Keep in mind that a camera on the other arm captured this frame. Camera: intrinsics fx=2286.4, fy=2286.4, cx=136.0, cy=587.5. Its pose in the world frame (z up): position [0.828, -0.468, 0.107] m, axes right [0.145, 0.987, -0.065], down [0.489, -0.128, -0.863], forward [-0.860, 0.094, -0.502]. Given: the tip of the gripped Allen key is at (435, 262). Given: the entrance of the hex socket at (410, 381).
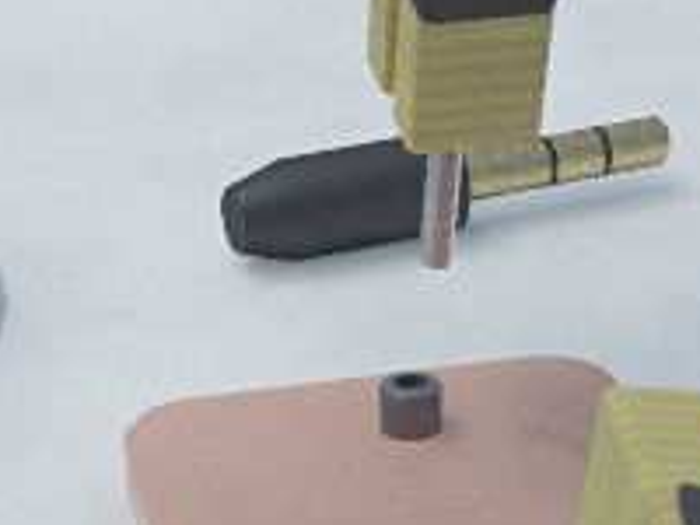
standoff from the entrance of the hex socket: 0.011 m

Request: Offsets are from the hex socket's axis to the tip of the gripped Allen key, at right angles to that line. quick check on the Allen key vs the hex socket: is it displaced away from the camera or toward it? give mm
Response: away from the camera, 4 mm

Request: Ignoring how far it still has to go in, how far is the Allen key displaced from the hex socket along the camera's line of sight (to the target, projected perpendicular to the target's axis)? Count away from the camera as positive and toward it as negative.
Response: +4 mm
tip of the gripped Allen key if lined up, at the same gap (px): (410, 277)
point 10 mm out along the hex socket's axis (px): (410, 285)

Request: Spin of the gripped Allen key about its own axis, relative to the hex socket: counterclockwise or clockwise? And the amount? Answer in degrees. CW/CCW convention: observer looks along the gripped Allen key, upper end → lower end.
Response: Can't tell exactly from this view: somewhere between 6° clockwise and 42° counterclockwise. I'd look again from closer, or from another side.

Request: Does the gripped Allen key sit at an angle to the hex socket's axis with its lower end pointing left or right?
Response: left
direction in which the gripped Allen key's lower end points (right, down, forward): [0.02, 0.74, 0.68]

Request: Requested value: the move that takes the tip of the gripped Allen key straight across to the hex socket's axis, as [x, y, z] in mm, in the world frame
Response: [2.8, -3.2, 0.0]
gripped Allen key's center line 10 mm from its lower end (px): (443, 171)

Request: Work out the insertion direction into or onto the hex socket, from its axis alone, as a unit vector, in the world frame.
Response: [0.00, 0.00, -1.00]

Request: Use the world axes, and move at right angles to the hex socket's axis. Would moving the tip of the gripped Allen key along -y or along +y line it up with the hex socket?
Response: -y
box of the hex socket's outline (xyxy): [392, 374, 428, 389]

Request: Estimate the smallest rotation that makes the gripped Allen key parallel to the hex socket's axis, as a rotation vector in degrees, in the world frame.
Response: [1, -13, 0]
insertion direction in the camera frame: [0.06, 0.86, 0.50]
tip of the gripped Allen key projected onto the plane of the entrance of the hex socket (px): (435, 365)

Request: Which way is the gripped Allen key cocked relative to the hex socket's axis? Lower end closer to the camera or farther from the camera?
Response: farther

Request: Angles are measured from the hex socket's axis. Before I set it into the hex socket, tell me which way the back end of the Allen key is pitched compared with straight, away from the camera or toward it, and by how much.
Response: Toward the camera by 12°

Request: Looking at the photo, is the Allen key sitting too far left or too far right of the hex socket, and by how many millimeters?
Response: Too far right, 2 mm

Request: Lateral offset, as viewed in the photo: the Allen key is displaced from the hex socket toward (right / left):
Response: Right
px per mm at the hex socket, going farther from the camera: 4.5
